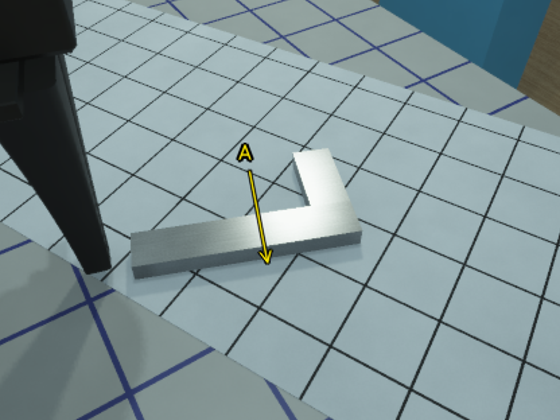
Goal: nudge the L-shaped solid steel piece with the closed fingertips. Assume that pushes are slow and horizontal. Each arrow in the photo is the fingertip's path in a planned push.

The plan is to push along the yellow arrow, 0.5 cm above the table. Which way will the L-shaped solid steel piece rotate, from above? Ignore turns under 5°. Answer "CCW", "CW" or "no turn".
CCW
